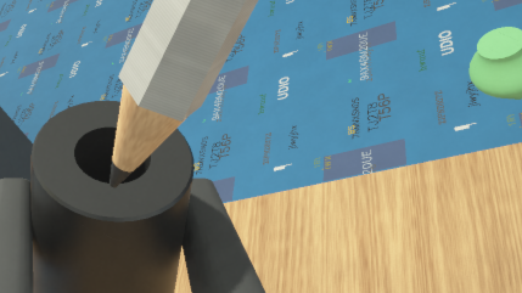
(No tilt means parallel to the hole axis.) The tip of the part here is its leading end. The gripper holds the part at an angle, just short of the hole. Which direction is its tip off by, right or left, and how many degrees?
Left, 17 degrees
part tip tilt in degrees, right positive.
-17
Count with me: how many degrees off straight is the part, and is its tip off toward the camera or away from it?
8 degrees, toward the camera.
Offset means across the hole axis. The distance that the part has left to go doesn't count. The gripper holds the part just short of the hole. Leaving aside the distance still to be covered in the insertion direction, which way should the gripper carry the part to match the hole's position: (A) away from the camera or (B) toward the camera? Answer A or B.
A
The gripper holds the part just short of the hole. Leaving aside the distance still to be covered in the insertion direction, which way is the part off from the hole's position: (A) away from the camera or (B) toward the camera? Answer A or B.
B
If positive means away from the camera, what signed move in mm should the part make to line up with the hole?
+11.5 mm
